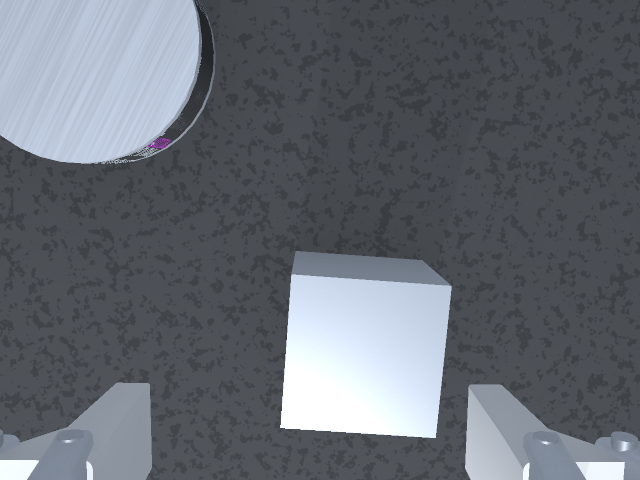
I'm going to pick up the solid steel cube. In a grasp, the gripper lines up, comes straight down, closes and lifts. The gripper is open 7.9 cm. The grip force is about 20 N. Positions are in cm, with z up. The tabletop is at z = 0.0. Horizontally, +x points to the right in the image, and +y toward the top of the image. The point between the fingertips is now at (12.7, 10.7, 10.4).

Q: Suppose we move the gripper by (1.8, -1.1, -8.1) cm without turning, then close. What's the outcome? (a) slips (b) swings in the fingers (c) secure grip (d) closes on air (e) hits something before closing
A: c

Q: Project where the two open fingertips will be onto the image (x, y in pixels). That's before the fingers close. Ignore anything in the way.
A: (255, 362) and (458, 363)

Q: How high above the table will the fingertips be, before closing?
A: 2.2 cm

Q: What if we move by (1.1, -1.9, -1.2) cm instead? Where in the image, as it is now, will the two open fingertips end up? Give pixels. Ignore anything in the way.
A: (204, 472) and (491, 473)
